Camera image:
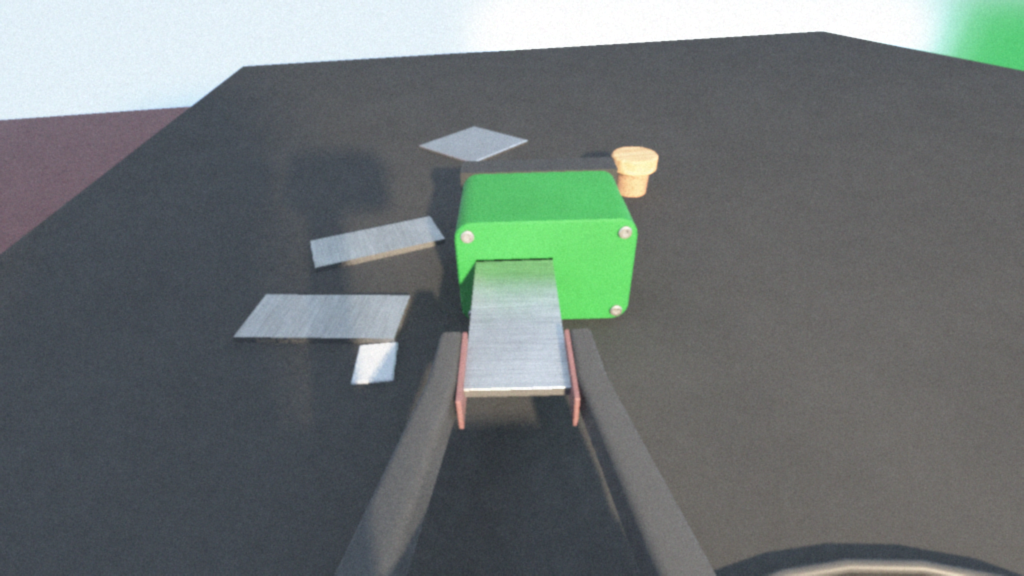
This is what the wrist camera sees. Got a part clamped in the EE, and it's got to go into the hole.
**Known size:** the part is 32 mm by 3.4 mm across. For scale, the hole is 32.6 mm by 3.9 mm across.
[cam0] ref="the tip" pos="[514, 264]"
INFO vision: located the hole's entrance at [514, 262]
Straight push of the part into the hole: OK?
Yes. It's lined up and straight, so guide it straight in.
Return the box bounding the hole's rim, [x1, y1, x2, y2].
[475, 257, 553, 267]
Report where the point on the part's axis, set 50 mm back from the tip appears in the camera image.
[516, 343]
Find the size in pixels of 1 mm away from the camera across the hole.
2.0
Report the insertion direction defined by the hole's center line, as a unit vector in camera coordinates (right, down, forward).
[-0.01, -0.57, 0.82]
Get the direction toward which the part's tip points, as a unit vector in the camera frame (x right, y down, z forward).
[-0.01, -0.57, 0.82]
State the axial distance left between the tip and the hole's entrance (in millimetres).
1.1 mm
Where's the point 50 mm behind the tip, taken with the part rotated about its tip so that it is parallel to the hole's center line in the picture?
[516, 343]
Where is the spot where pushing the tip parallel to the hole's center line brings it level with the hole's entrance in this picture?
[514, 262]
